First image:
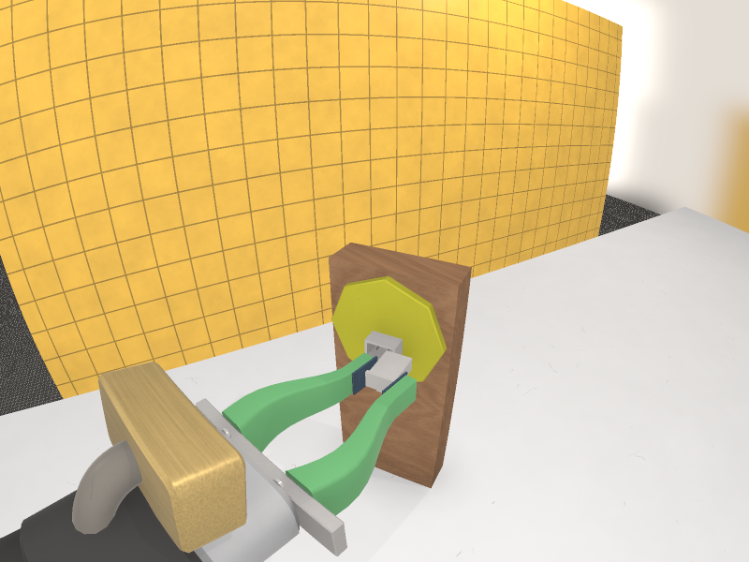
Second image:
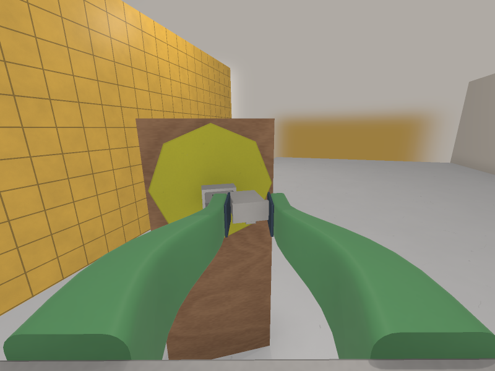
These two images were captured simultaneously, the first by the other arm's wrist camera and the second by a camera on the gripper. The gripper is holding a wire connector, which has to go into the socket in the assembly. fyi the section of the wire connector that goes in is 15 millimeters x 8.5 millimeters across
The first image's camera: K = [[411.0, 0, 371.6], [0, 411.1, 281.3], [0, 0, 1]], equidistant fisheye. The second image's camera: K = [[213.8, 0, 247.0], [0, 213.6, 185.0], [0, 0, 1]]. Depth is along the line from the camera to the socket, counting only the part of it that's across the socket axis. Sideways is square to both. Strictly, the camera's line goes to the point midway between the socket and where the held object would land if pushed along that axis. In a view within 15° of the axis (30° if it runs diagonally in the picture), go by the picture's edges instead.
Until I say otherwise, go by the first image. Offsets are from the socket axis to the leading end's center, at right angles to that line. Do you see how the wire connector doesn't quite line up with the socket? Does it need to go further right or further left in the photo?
It needs to go further left.
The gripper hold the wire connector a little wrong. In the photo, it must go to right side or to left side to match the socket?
Left side
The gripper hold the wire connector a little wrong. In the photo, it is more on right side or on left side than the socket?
Right side
